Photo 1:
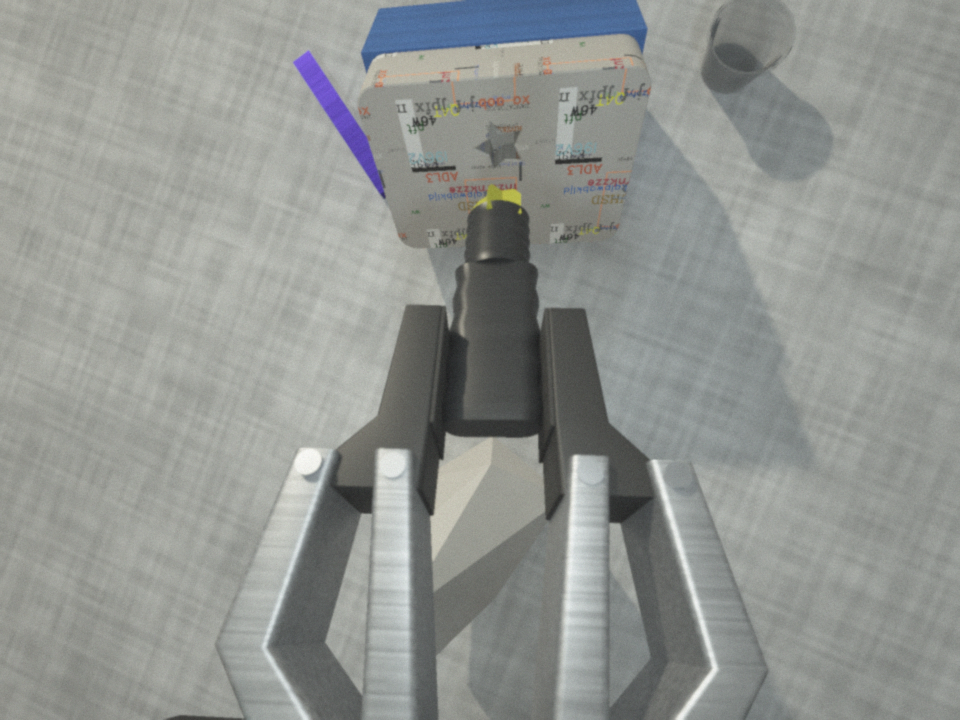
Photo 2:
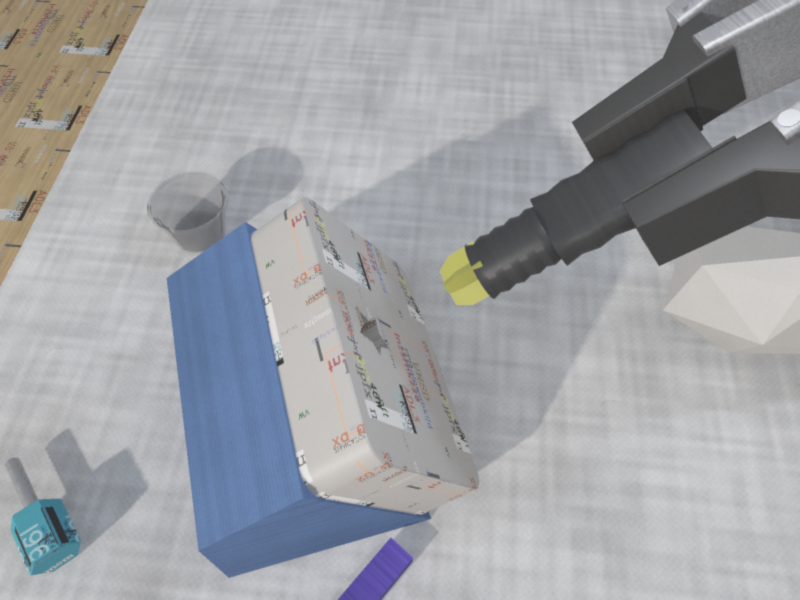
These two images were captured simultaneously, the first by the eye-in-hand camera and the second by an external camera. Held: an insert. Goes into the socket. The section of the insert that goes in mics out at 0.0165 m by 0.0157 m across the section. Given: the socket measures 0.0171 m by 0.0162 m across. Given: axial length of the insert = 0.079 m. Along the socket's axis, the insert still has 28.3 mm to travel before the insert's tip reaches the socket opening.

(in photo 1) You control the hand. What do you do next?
It's lined up and straight, so slide it straight in.
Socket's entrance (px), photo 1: [500, 147]
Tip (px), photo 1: [498, 199]
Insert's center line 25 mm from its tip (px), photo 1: [497, 255]
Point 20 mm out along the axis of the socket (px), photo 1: [499, 182]
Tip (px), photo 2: [450, 288]
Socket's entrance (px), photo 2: [374, 332]
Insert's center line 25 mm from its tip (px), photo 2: [523, 246]
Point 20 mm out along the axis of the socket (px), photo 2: [427, 302]
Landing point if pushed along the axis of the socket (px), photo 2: [374, 332]
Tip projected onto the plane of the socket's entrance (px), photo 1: [500, 147]
